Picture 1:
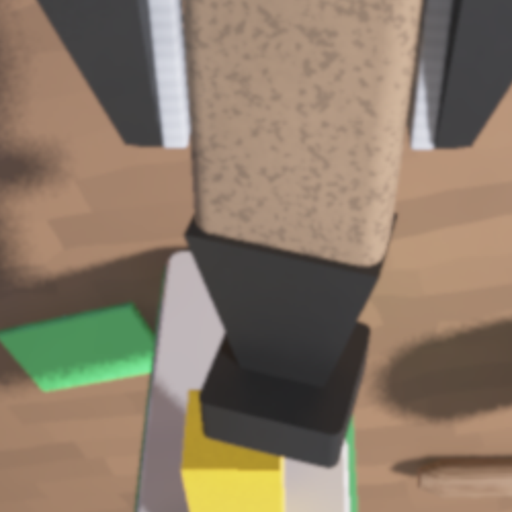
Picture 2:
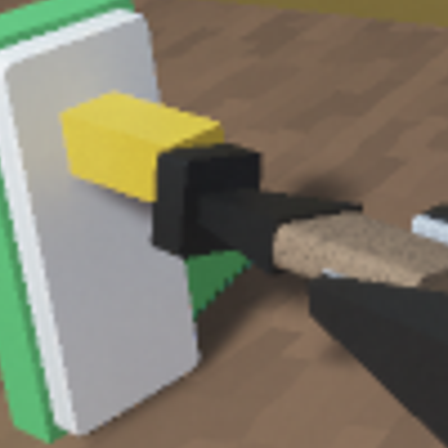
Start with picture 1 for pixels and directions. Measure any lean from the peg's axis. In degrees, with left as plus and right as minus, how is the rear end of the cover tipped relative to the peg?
-1.6°
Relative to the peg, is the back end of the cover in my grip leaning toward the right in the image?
Yes
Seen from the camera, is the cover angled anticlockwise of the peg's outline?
No
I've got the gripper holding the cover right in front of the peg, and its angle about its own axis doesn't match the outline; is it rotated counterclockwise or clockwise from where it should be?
It's rotated 15.2° clockwise from where it should be.
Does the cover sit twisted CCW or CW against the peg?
It sits twisted 15.2° CW.
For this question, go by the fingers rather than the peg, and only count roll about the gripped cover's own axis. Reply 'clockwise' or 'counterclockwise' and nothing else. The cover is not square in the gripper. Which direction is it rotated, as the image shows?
clockwise
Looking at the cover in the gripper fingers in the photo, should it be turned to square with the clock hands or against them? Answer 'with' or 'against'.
against
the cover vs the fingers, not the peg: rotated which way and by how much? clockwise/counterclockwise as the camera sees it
clockwise, 15.2°
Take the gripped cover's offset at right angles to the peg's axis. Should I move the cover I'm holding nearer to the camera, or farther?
I should move it nearer.
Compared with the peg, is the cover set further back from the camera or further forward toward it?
Further back
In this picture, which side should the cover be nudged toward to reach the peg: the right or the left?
It should be nudged toward the left.
